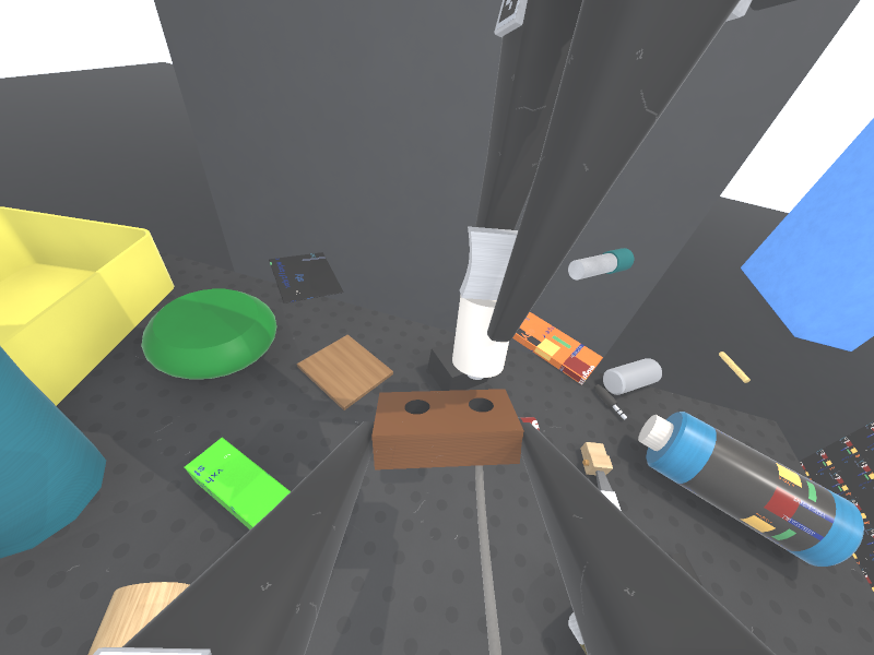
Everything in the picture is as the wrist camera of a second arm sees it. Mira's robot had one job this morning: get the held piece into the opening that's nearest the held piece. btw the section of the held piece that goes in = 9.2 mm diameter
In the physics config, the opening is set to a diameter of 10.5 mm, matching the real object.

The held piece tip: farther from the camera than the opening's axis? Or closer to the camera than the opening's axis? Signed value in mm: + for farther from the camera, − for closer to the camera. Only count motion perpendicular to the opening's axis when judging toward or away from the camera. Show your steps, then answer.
Leading end at [475, 374], opening at [481, 404]
Gap along the axis ≈ 10.2 mm
Pushed straight in, it lands at [474, 394]
Its miss has a component of 9.4 px farther from the camera
Scale that way ≈ 1.29 px/mm
Offset = 9.4 / 1.29 = 7.3 mm
Answer: 7.3
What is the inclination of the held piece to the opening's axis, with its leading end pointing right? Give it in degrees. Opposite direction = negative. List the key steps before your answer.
Leading end at [475, 374]
50 mm back along its center line: [495, 260]
If it were straight, that would be at [482, 256]
The difference has a component of 13.5 px right
At about 2.76 px/mm, that's 13.5 / 2.76 = 4.9 mm
Its tail end leans asin(4.9 / 50) = 6° that way, so its leading end points left
Answer: -6
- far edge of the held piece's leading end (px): [476, 369]
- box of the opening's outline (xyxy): [468, 397, 493, 412]
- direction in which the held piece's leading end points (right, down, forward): [-0.09, 0.87, 0.48]
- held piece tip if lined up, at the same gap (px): [482, 383]
